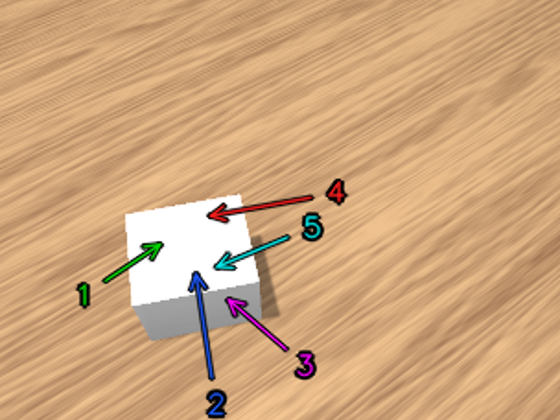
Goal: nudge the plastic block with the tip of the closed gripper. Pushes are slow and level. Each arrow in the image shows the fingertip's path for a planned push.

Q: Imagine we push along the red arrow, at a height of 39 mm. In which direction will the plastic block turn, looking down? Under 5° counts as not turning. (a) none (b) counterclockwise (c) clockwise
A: b
